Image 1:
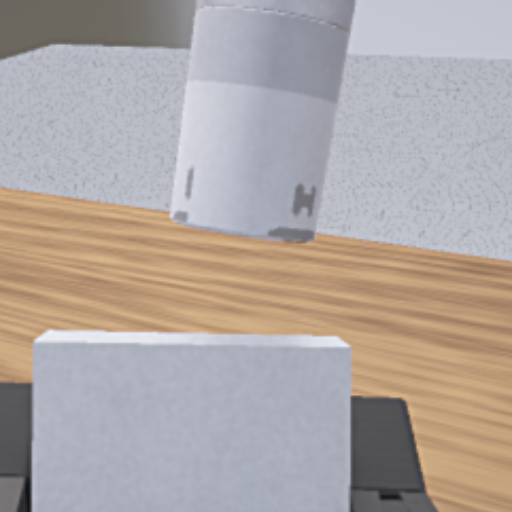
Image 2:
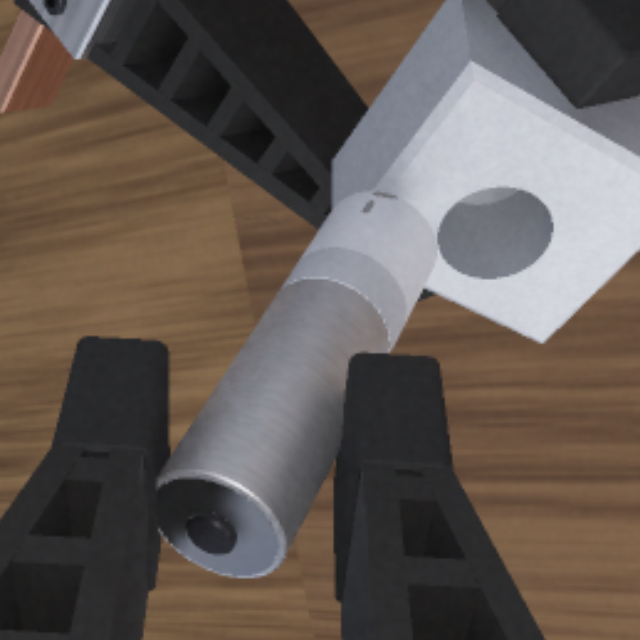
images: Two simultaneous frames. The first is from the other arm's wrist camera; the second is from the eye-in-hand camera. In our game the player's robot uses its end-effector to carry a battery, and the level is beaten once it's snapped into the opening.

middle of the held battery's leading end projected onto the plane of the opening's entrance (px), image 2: [379, 193]
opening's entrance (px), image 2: [494, 234]
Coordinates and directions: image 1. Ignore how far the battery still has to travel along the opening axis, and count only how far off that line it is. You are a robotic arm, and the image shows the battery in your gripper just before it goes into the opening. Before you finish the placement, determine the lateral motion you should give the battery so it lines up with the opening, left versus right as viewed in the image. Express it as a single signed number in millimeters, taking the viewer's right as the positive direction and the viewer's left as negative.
-3.2 mm
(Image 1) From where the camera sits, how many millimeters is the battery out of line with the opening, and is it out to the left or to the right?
3.2 mm, to the right
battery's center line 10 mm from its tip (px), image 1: [258, 124]
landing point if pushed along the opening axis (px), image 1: [240, 332]
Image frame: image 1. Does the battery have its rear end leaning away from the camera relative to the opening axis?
no
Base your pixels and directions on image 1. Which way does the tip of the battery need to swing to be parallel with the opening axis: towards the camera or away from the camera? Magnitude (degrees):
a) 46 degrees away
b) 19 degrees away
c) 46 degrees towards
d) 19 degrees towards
d
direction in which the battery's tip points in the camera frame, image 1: [-0.14, 0.93, 0.33]
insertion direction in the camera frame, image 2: [0.03, -0.77, 0.64]
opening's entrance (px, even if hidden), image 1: [209, 358]
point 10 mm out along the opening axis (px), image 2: [502, 284]
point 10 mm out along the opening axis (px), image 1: [210, 271]
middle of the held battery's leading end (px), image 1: [242, 232]
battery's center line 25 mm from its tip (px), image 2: [308, 366]
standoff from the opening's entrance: 9.9 mm
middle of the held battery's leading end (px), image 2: [381, 242]
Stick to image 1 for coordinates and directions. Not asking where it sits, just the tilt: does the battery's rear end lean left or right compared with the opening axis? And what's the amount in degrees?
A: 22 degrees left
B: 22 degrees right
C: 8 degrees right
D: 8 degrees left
C
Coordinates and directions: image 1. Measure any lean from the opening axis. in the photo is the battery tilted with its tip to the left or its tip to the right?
left
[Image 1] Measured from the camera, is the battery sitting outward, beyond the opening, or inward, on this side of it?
Inward
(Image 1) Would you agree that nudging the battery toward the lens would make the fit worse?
Yes
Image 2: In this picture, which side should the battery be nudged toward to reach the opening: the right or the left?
It should be nudged toward the right.
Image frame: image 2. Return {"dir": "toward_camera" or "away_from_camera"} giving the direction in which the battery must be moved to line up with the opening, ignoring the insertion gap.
{"dir": "away_from_camera"}
